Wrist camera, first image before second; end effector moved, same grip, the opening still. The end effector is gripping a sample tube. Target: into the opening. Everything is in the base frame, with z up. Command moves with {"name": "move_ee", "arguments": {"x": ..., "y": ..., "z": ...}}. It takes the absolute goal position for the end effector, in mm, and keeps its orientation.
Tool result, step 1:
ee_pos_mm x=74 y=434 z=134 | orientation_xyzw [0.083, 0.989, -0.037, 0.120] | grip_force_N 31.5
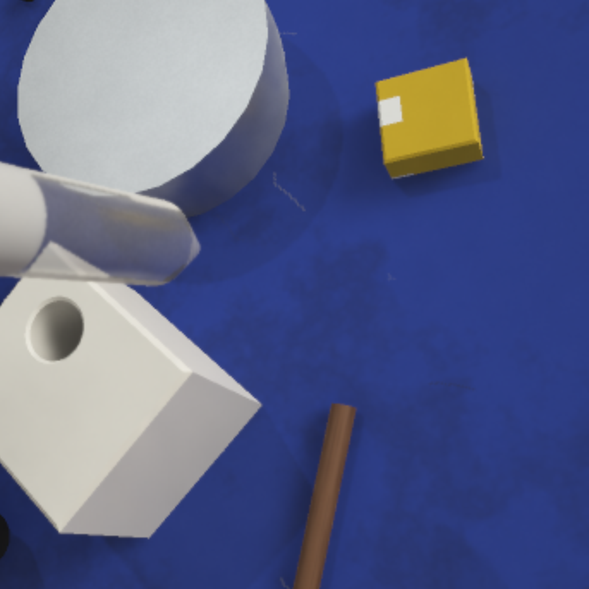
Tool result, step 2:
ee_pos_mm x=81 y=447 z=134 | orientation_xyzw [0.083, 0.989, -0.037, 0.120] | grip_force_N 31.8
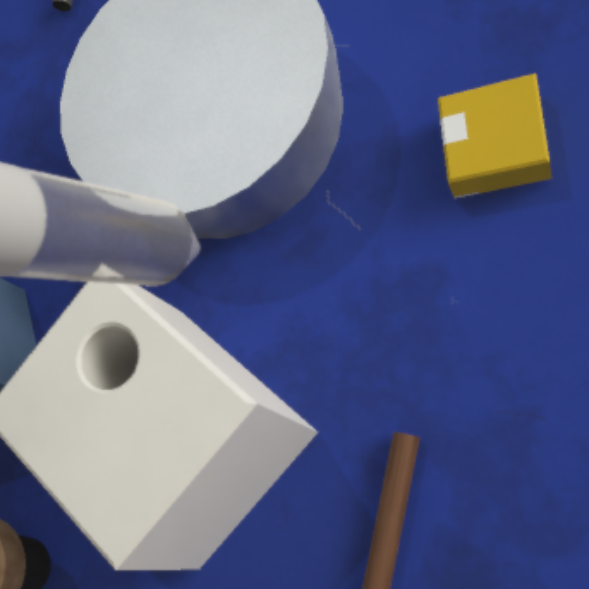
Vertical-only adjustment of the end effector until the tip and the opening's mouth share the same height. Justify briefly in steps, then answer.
Now at x=81 y=447 z=134
Move by x=0 y=0 z=-31
x: 81 + 0 = 81
y: 447 + 0 = 447
z: 134 - 31 = 103
Answer: {"name": "move_ee", "arguments": {"x": 81, "y": 447, "z": 103}}

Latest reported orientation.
[0.083, 0.989, -0.037, 0.120]

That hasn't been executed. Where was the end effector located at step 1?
x=74 y=434 z=134

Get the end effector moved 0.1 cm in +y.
{"name": "move_ee", "arguments": {"x": 81, "y": 448, "z": 134}}
